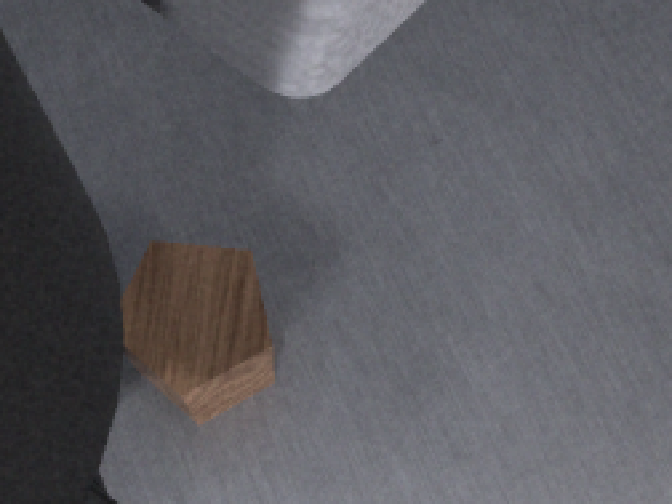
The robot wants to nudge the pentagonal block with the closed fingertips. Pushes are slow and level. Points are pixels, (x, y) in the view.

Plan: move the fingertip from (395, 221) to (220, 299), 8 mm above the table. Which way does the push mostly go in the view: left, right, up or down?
left

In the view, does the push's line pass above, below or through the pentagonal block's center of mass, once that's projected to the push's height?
Above it

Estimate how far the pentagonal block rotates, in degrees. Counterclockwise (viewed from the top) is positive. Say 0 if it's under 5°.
29
